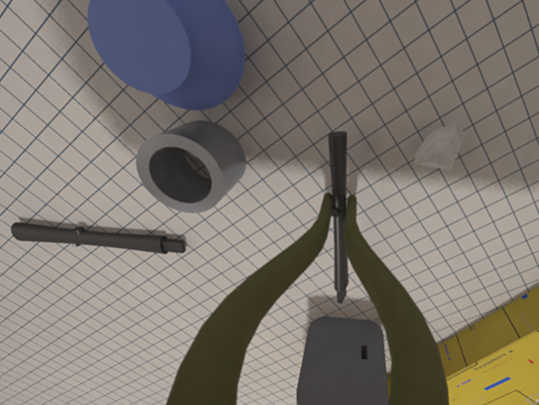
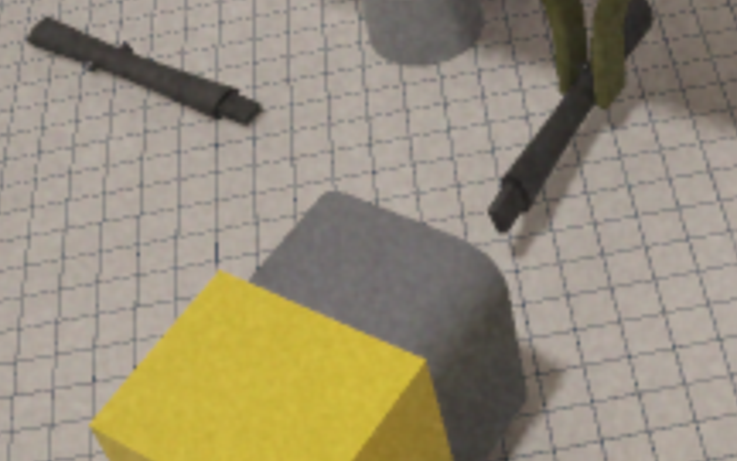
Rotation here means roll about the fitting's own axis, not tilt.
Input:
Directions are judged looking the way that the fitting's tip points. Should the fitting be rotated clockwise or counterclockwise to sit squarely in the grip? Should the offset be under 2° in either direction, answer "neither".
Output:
counterclockwise

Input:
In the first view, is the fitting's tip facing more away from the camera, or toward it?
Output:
away

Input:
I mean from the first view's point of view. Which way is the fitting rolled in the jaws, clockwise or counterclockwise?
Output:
clockwise
